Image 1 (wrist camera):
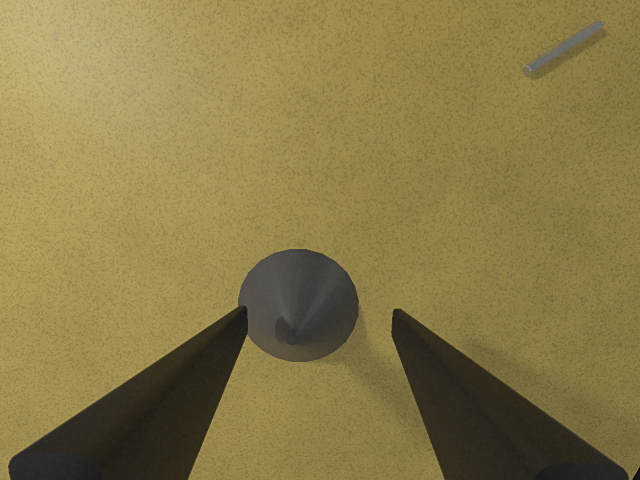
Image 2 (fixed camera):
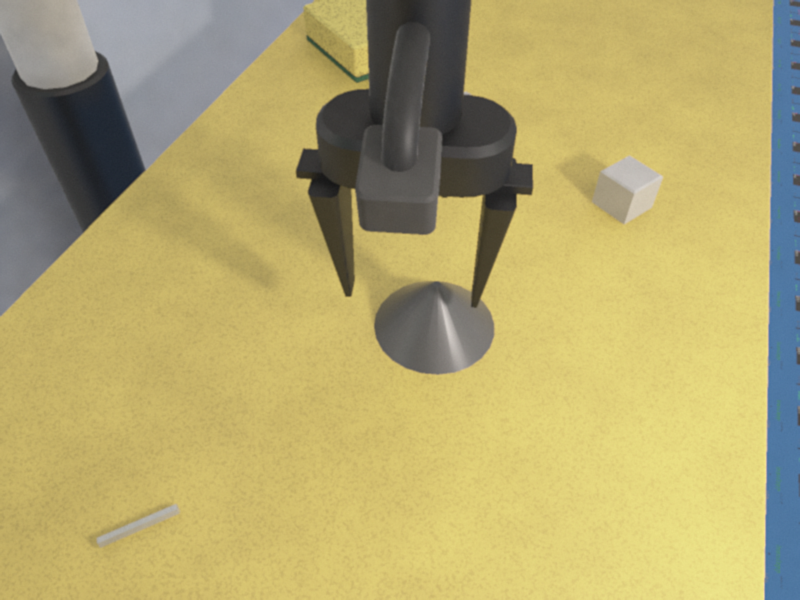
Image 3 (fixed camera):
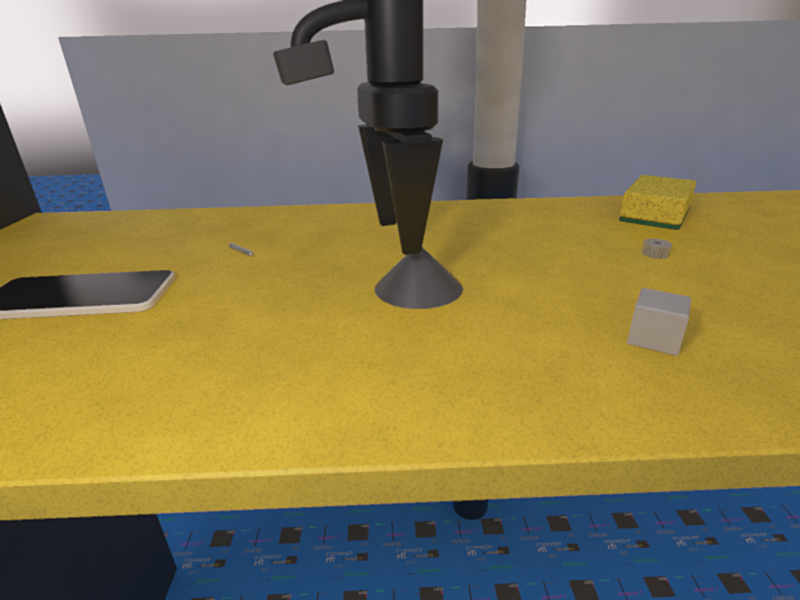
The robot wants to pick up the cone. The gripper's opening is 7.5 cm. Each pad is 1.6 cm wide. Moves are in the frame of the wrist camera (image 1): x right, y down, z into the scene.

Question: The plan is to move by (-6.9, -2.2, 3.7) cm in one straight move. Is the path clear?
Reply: No

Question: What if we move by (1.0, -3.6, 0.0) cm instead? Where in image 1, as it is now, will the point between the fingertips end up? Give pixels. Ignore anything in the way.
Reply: (338, 251)

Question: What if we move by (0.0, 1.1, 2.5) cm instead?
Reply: (319, 326)

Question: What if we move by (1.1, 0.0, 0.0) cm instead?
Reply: (341, 320)

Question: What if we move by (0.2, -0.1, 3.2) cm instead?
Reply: (322, 304)

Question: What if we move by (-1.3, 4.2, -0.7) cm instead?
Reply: (293, 409)

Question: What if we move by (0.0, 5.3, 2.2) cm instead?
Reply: (319, 398)

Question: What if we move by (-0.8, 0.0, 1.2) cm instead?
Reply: (306, 314)
